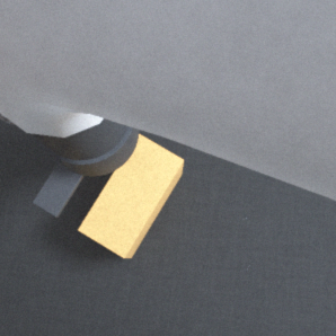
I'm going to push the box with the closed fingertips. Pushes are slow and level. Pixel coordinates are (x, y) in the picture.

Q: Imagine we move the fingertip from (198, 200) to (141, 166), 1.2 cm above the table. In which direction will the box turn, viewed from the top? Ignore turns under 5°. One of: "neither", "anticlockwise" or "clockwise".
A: anticlockwise
